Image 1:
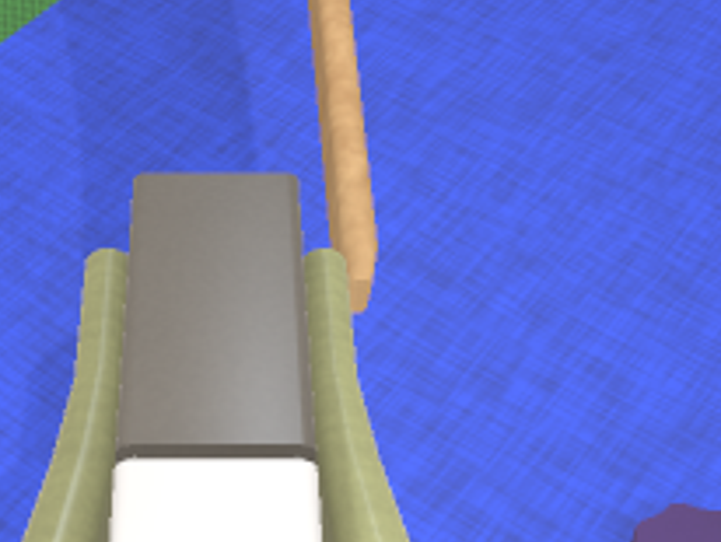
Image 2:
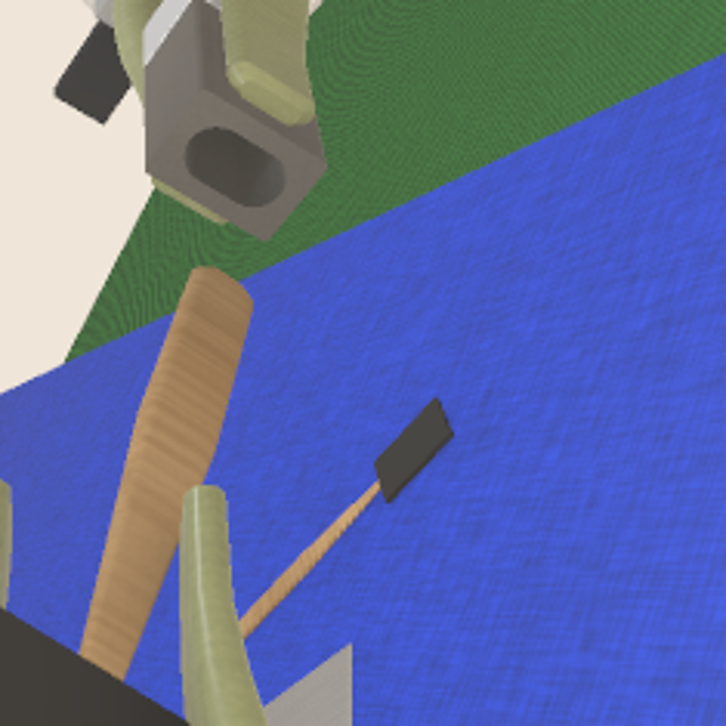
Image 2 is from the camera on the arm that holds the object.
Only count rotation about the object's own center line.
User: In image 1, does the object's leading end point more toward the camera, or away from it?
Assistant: toward
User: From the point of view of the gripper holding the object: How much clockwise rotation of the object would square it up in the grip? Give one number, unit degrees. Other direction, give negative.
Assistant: -29
